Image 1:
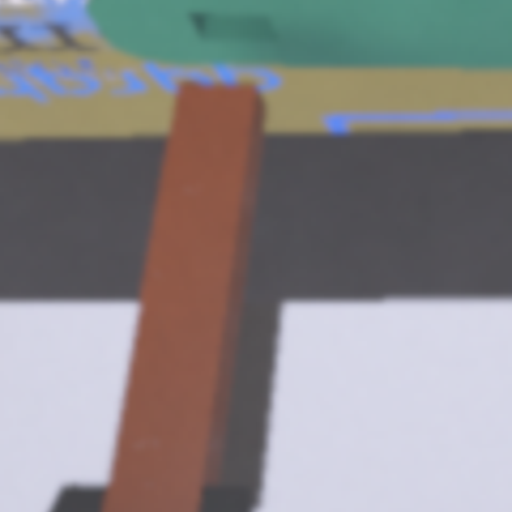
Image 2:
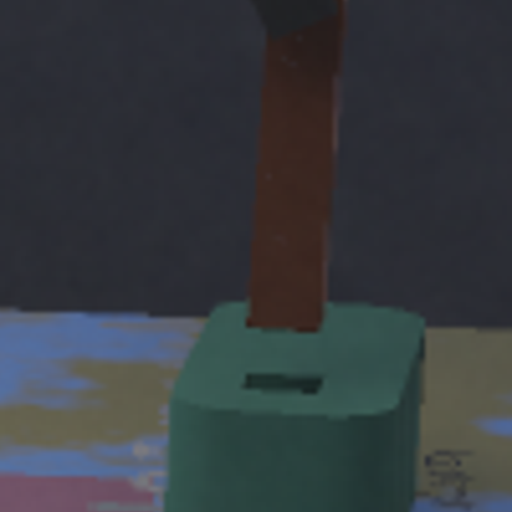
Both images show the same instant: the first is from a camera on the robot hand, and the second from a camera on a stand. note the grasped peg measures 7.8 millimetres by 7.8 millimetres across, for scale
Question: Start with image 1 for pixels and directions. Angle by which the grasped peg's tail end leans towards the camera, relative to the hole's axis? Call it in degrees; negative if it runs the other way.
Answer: -1
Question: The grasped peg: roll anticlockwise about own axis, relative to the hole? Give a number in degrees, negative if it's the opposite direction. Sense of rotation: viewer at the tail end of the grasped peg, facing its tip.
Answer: 0
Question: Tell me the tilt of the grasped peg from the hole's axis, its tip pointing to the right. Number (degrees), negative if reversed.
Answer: 0
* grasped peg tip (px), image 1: (224, 92)
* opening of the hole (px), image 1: (234, 27)
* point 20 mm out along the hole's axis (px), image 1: (202, 241)
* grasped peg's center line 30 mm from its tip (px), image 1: (168, 458)
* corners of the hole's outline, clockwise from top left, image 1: (187, 13), (268, 14), (279, 41), (201, 40)
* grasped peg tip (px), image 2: (285, 323)
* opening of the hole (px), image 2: (282, 383)
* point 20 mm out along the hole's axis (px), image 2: (293, 200)
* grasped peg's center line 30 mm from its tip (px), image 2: (304, 48)
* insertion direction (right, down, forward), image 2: [-0.07, 0.99, 0.10]
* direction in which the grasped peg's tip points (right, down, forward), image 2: [-0.08, 0.99, 0.10]
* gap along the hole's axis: 7 mm
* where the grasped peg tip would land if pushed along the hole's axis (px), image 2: (282, 383)
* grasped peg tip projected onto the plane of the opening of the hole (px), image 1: (234, 27)
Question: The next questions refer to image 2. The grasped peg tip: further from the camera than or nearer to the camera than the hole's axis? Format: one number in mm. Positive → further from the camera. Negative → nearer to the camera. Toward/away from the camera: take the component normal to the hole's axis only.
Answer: 0
